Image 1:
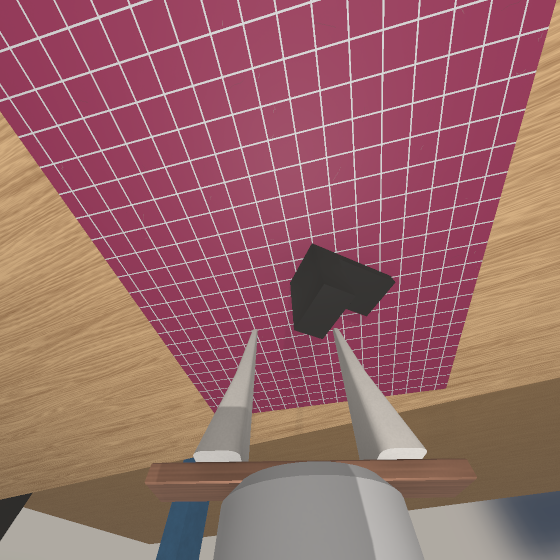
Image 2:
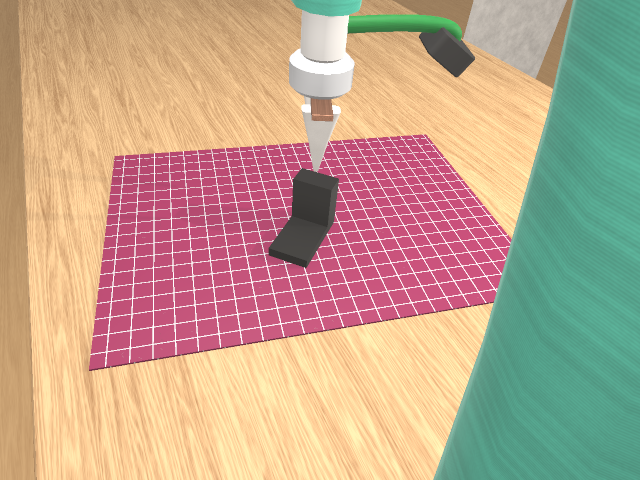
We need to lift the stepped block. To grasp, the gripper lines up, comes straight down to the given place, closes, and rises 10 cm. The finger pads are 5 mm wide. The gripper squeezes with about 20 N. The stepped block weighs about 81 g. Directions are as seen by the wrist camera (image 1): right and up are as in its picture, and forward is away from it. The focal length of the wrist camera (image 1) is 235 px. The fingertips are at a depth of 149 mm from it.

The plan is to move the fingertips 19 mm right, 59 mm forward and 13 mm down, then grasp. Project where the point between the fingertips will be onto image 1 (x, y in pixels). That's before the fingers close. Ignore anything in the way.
(312, 331)

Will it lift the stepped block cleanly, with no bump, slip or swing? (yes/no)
no
